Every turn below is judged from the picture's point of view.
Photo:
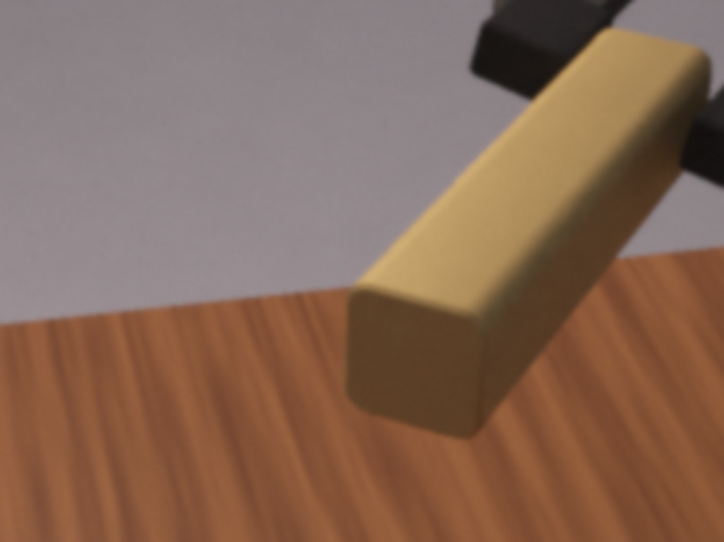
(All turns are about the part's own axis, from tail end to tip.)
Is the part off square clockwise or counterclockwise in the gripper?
Counterclockwise

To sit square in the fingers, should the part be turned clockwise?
Yes
